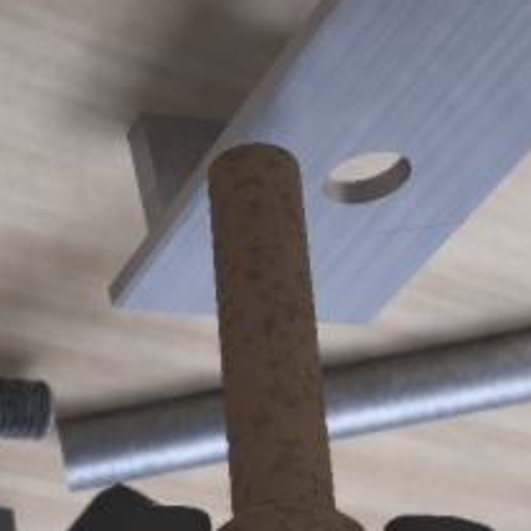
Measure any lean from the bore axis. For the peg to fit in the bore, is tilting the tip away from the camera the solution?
No
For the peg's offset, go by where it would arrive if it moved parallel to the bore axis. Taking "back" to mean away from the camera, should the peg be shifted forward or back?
back
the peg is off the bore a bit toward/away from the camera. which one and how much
toward, 10.7 mm
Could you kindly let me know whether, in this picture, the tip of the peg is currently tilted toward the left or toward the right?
The tip is tilted toward the right.
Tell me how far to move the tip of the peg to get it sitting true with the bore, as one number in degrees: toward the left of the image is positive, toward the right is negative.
7°
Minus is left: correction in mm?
7.6 mm
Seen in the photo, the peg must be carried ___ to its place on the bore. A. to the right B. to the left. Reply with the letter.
A
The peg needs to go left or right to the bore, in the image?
Right
